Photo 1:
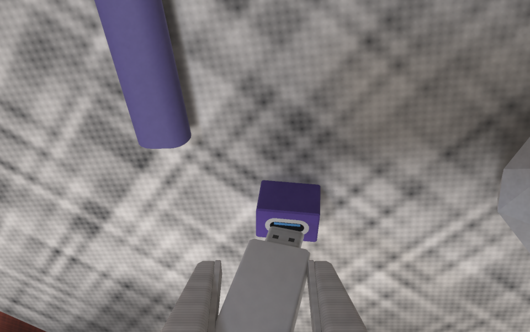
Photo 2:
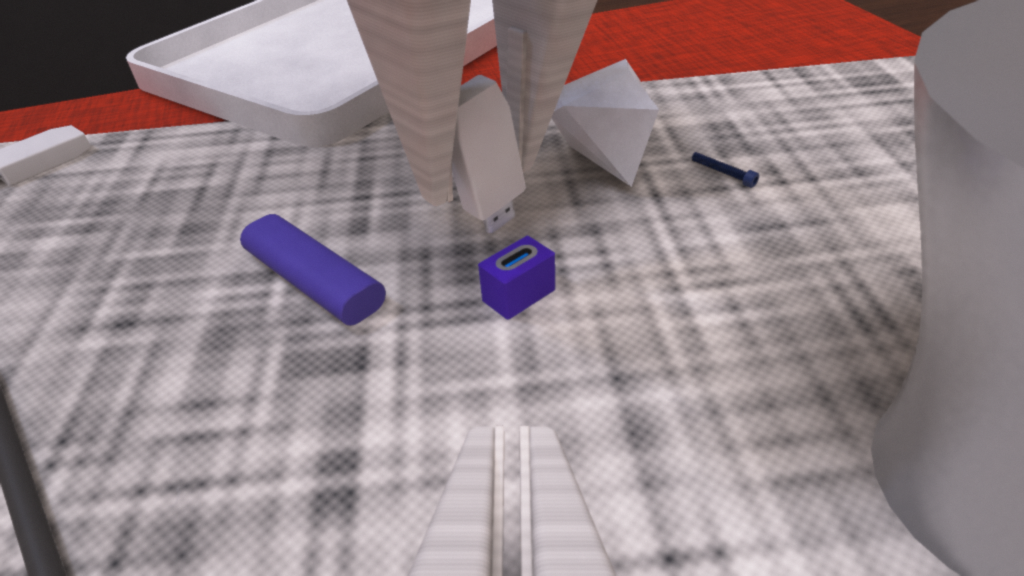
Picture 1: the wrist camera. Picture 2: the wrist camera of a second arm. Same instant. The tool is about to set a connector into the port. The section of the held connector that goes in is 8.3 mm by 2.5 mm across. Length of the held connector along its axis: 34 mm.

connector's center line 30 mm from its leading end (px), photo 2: (472, 110)
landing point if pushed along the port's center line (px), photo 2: (502, 247)
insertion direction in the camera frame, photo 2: [0.05, 0.75, 0.66]

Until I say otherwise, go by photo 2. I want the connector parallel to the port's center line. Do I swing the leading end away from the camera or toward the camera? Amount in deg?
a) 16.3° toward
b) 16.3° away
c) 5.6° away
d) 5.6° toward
d

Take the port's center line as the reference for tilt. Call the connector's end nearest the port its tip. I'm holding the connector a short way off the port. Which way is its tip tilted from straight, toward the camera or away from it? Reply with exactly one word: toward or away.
away

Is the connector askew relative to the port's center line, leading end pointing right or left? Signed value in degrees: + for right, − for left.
7.1

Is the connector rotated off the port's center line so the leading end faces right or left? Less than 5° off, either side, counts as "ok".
right
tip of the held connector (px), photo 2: (500, 223)
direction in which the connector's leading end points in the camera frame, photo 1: [0.26, -0.59, 0.76]
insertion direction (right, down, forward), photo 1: [0.11, -0.61, 0.79]
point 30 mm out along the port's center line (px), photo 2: (509, 141)
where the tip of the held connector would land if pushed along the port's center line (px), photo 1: (288, 211)

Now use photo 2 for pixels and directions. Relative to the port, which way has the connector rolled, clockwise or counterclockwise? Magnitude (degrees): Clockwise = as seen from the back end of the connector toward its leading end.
counterclockwise, 0.9°

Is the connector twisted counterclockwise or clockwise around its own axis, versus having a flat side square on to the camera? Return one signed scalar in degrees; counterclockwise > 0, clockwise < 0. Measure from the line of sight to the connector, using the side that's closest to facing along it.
32.7
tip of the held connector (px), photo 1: (286, 232)

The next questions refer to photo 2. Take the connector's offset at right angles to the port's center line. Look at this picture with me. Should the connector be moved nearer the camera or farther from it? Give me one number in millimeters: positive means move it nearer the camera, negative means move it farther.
+4.2 mm

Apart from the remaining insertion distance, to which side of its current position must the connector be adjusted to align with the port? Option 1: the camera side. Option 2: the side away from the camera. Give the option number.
1

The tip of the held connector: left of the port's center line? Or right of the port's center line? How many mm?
left, 3.1 mm
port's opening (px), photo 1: (286, 226)
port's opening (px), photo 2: (516, 257)
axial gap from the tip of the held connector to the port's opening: 7.0 mm
